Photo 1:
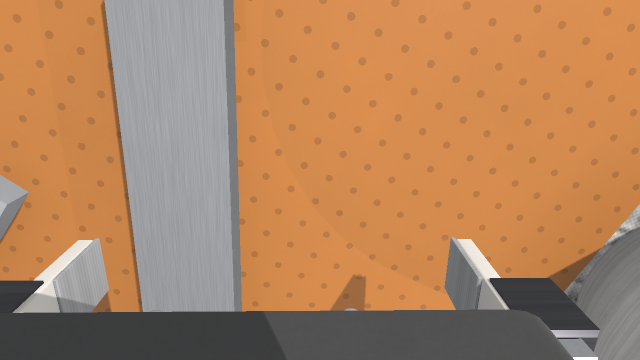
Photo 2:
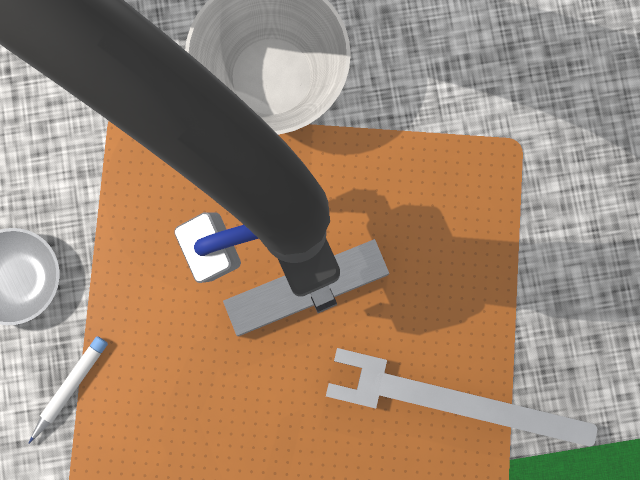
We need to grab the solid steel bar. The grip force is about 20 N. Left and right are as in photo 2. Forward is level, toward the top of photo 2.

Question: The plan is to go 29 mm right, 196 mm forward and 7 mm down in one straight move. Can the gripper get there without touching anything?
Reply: No.
